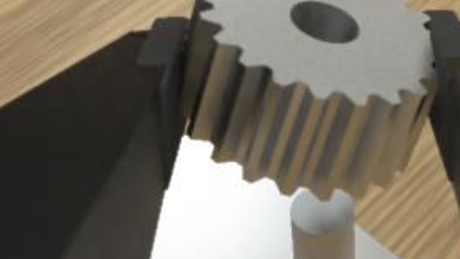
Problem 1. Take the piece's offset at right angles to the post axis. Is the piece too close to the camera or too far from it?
Too far
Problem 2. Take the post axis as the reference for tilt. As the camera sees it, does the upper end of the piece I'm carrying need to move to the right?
No
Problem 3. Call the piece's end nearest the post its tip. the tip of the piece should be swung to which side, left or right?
right
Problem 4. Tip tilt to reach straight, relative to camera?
6° away from the camera.
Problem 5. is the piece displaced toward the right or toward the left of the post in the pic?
toward the left
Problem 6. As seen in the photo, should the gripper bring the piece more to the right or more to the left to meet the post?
It should bring it more to the right.
